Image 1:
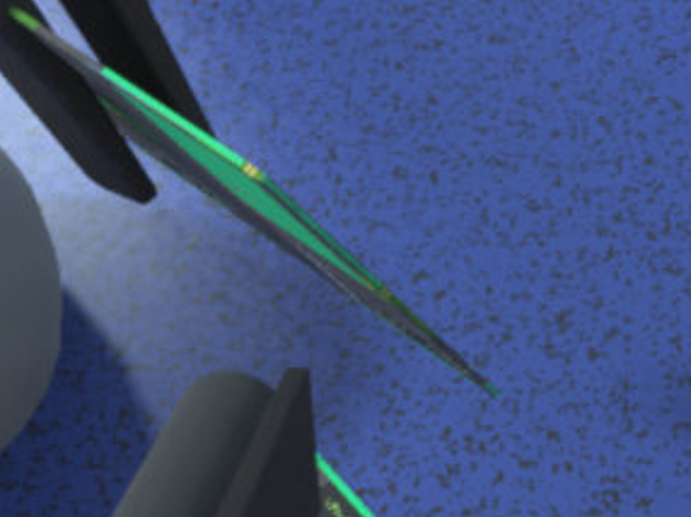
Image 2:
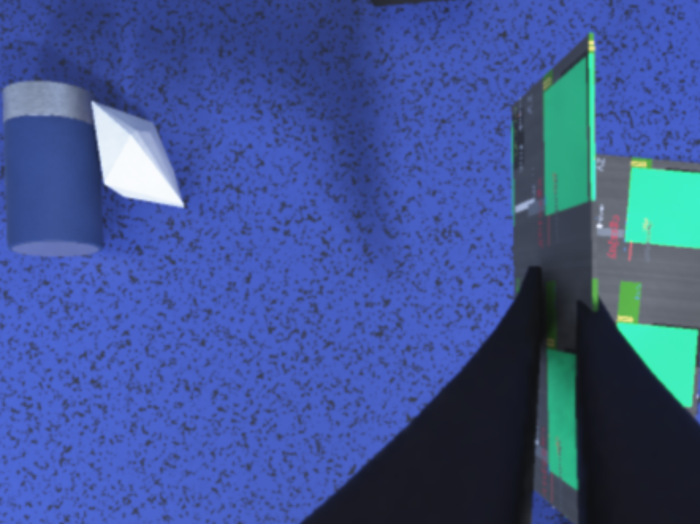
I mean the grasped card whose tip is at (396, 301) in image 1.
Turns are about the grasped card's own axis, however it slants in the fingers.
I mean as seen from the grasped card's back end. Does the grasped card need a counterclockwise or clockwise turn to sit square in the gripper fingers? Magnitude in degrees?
17° counterclockwise
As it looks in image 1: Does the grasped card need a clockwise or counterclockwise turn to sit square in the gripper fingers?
clockwise
